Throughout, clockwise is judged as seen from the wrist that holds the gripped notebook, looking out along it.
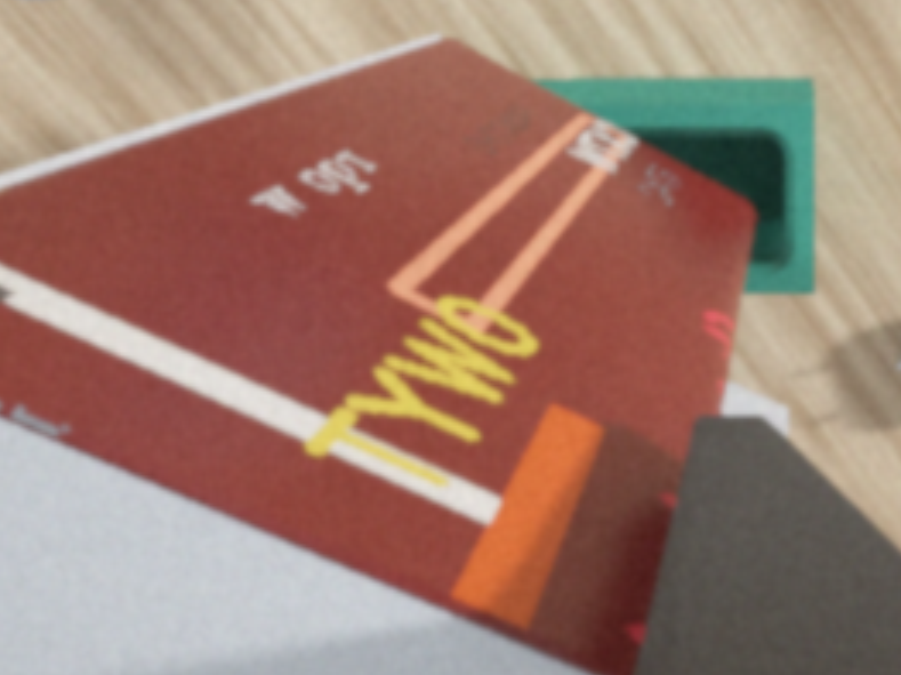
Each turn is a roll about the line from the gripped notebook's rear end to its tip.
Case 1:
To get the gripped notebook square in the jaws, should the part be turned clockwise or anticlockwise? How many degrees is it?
30° anticlockwise

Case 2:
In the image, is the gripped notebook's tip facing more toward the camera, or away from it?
away
